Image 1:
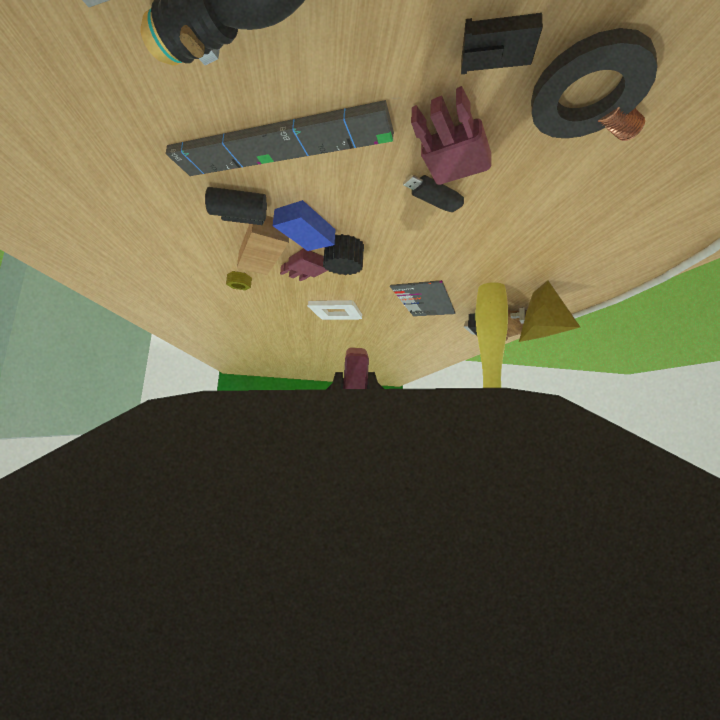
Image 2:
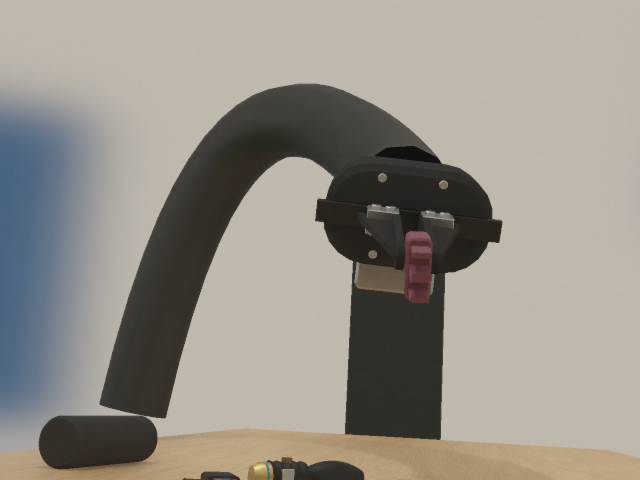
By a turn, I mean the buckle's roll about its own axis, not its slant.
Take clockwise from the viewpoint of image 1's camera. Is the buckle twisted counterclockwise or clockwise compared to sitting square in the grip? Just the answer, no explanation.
Clockwise
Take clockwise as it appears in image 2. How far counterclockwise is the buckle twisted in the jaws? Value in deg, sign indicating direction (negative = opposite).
4
